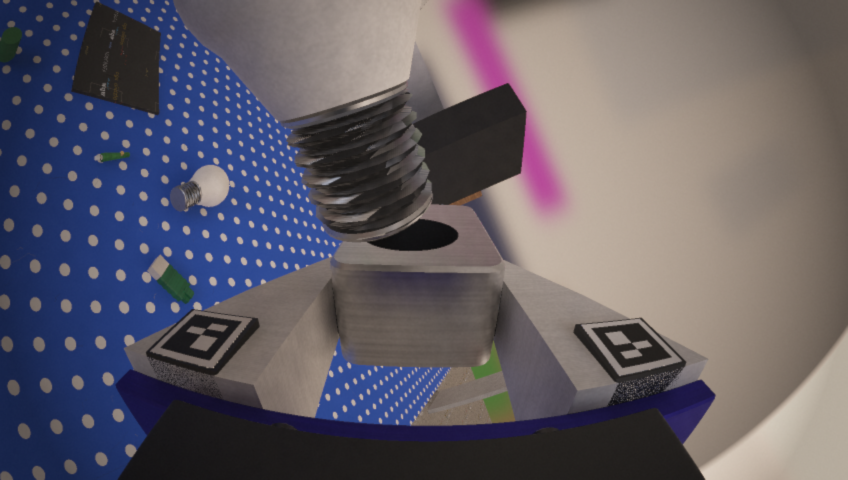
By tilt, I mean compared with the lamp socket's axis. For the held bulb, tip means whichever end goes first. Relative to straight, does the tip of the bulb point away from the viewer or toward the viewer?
away
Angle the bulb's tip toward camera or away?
toward
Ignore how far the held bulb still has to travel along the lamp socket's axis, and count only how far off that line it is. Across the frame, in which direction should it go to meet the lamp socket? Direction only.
right
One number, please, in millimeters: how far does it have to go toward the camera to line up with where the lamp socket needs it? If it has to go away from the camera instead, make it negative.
-15.7 mm
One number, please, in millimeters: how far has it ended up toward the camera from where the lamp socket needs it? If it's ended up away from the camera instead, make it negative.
+15.7 mm
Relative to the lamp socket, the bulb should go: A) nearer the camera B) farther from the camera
B
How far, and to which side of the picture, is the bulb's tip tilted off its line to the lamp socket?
14° to the right
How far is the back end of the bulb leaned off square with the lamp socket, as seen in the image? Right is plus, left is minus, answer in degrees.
-14°
